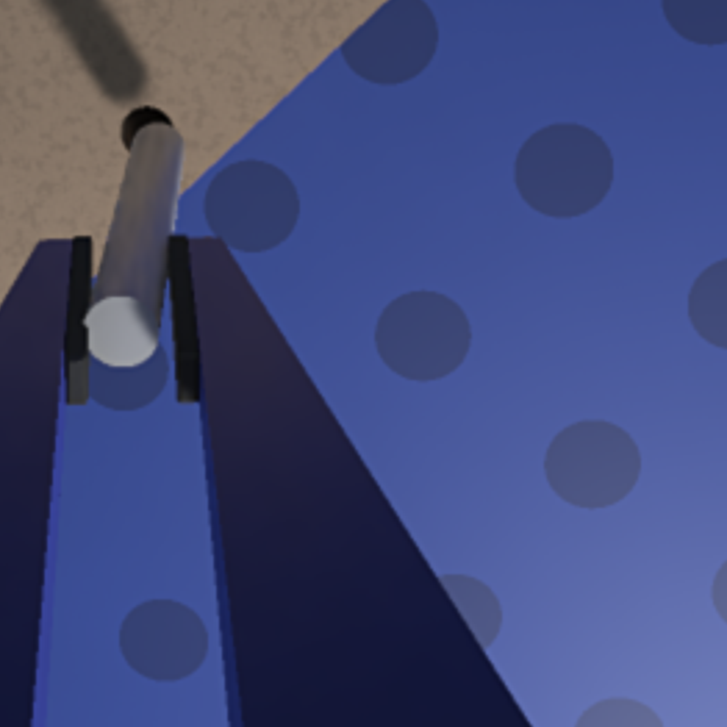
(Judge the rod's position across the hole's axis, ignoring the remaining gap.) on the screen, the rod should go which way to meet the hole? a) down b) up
b

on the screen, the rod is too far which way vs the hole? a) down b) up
a

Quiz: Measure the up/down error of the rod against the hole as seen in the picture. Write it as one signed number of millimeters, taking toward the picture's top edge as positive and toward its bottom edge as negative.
-1.0 mm

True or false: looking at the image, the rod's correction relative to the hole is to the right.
False

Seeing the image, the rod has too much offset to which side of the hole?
The right

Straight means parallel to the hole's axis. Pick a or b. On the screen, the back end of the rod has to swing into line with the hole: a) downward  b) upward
b

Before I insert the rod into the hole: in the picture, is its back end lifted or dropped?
Dropped
